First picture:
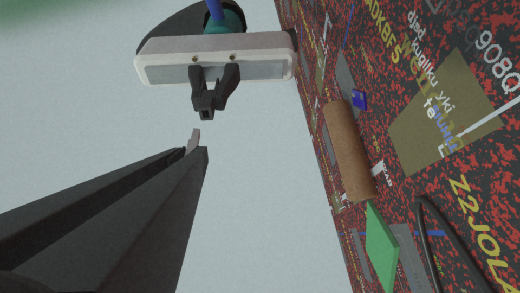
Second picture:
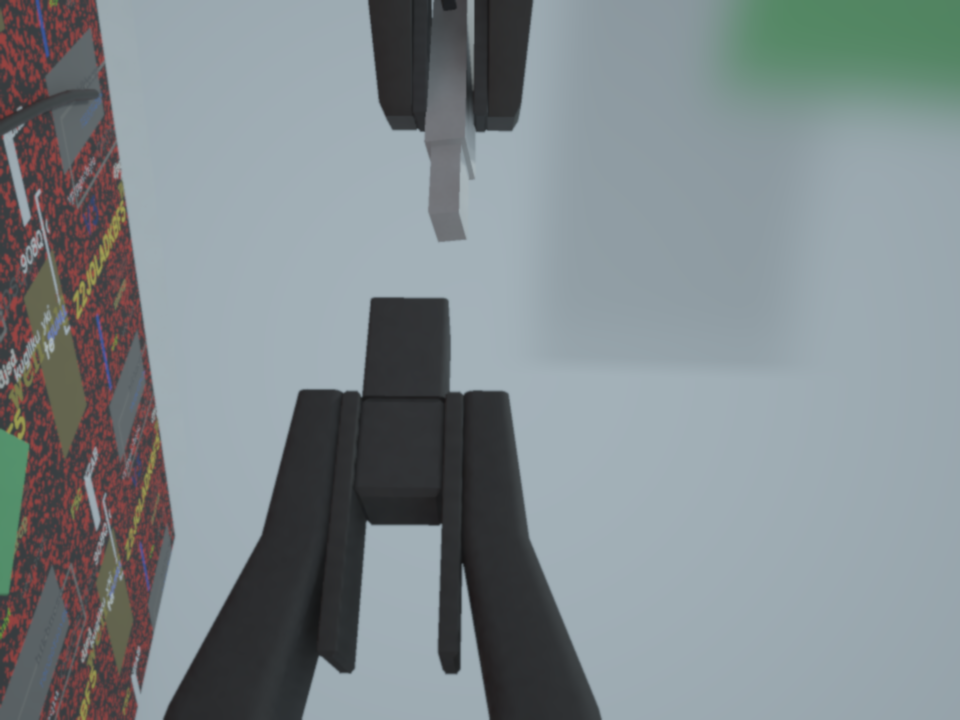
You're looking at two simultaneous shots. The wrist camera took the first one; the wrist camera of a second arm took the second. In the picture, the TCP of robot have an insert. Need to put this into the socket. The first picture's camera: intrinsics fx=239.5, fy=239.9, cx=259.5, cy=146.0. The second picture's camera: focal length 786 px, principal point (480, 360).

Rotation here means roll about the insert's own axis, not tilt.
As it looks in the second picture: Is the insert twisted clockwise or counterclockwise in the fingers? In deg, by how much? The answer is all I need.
Counterclockwise, 9.3 degrees

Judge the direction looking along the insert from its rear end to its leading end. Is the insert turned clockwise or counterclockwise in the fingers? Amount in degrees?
Clockwise, 9.3 degrees
